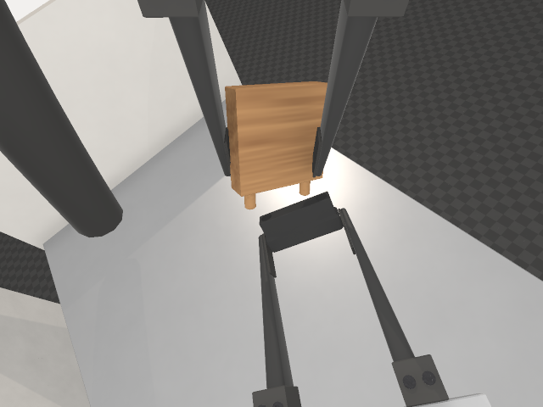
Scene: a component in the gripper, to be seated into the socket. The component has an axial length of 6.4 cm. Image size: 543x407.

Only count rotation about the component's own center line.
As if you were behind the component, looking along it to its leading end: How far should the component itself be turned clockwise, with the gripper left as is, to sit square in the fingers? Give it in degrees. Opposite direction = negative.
30
